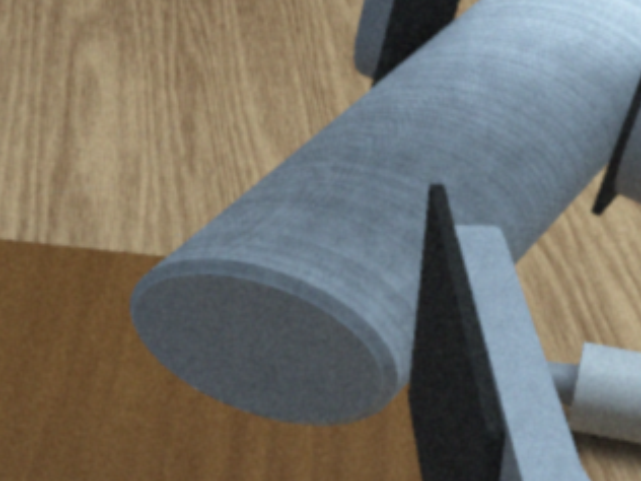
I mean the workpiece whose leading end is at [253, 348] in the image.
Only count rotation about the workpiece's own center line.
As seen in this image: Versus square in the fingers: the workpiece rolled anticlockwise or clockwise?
Anticlockwise
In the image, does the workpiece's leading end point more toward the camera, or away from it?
Toward
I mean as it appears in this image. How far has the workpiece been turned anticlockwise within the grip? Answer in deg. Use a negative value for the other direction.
16
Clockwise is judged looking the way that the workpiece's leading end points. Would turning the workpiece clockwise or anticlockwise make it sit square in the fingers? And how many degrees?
Anticlockwise, 16°
